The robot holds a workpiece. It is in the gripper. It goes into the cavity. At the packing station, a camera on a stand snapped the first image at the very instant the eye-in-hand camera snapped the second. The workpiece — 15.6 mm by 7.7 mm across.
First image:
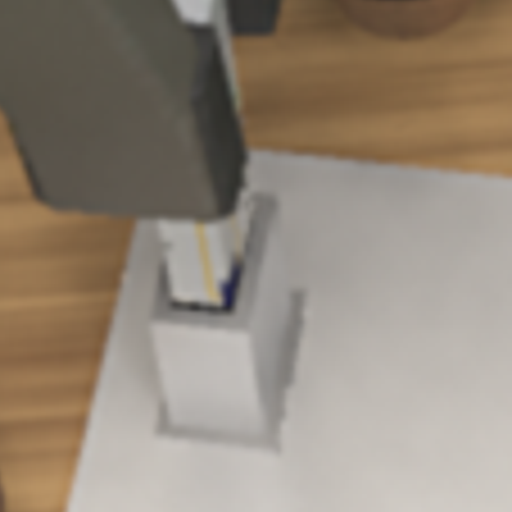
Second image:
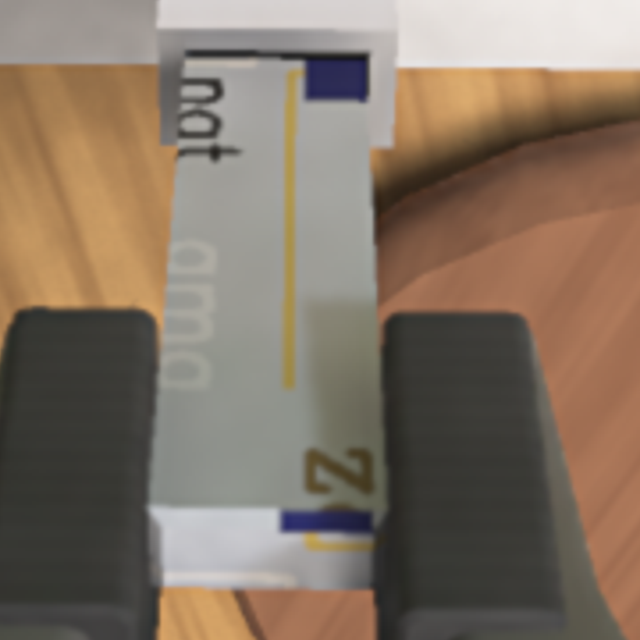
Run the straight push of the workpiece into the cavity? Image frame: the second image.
Yes. It's lined up and straight, so slide it straight in.
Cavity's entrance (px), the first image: x=213, y=256
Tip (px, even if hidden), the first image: x=214, y=255
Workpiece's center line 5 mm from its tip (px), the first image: x=211, y=234
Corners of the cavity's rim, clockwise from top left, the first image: x=194, y=200, x=256, y=207, x=233, y=314, x=170, y=307
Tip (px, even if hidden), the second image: x=274, y=89
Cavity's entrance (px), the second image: x=276, y=89
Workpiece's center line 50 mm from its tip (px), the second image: x=267, y=532
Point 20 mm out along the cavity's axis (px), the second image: x=276, y=238
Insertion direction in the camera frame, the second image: [0.01, -0.57, 0.82]
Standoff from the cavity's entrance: 0.2 mm
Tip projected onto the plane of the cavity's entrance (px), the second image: x=274, y=87
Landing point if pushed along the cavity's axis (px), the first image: x=215, y=255
